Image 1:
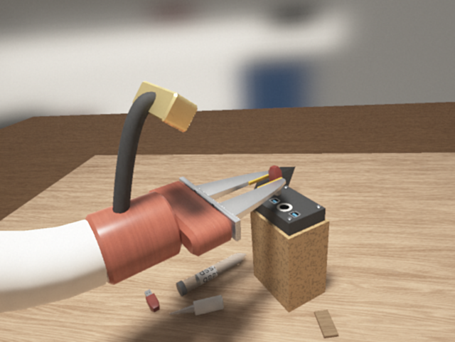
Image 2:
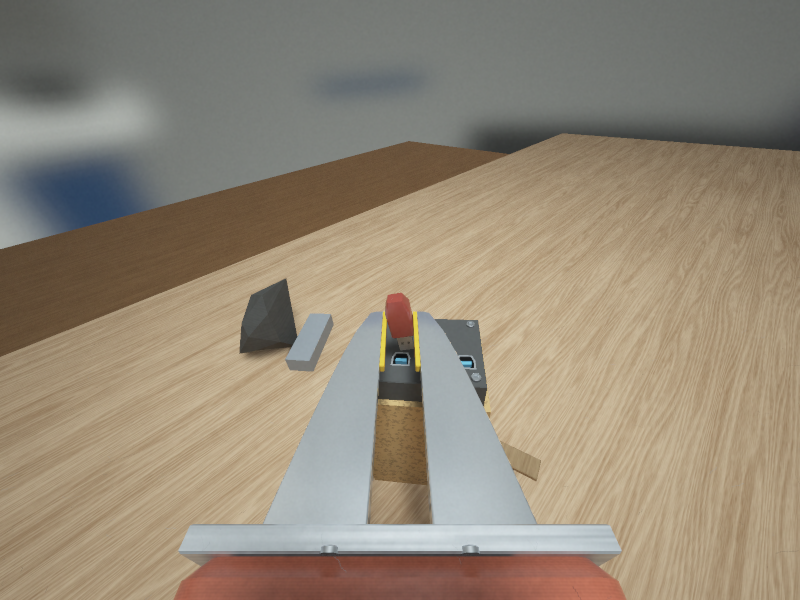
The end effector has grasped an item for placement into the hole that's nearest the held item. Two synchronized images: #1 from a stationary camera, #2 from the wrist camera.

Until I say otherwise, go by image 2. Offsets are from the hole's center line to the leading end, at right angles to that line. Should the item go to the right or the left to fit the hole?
It should go to the left.
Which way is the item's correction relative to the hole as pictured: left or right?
Left
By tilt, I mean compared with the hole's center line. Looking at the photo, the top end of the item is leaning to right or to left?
left
